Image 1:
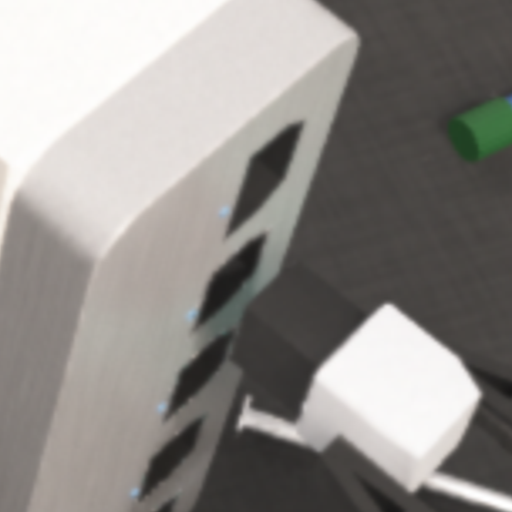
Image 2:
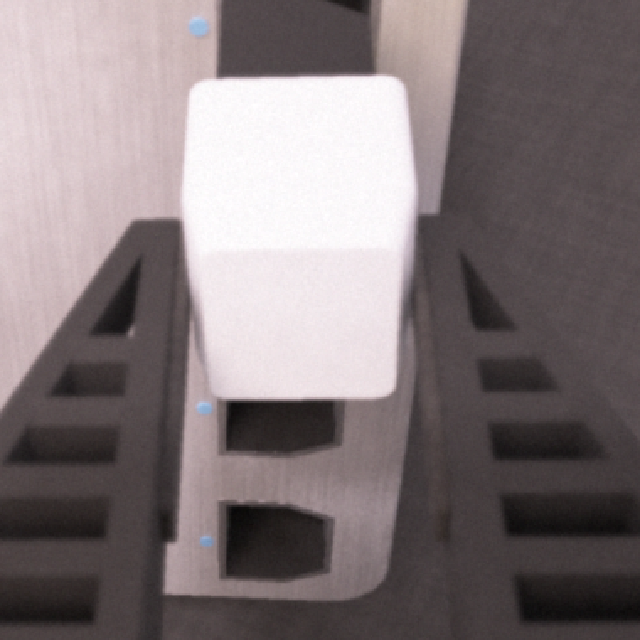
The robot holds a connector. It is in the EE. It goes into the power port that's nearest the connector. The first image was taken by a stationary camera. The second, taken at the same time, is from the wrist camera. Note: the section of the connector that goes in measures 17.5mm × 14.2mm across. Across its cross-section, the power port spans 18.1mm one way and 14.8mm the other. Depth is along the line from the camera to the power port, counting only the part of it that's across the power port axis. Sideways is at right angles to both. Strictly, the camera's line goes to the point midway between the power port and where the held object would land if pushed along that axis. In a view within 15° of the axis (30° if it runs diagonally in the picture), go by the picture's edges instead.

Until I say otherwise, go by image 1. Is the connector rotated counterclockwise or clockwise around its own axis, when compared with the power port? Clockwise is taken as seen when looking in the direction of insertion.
counterclockwise

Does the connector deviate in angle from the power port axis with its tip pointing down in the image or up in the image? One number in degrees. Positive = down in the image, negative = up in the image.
+1

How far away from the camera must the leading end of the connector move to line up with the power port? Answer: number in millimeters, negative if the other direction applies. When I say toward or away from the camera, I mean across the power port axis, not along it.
-0.1

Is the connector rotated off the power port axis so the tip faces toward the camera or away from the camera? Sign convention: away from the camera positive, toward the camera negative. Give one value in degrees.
-1

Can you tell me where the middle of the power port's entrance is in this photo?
(231, 277)

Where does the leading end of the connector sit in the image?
(264, 305)

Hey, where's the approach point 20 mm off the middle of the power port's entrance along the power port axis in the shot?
(326, 358)

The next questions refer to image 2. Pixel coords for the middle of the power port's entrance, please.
(297, 28)

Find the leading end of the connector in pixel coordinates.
(296, 68)

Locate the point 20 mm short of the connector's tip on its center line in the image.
(299, 201)

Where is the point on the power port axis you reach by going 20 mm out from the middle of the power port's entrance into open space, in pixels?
(294, 151)

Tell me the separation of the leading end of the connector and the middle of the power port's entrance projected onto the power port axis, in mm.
7.0

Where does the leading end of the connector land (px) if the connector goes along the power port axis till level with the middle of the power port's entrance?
(297, 29)

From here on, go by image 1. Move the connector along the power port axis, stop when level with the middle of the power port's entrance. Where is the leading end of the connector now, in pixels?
(231, 277)
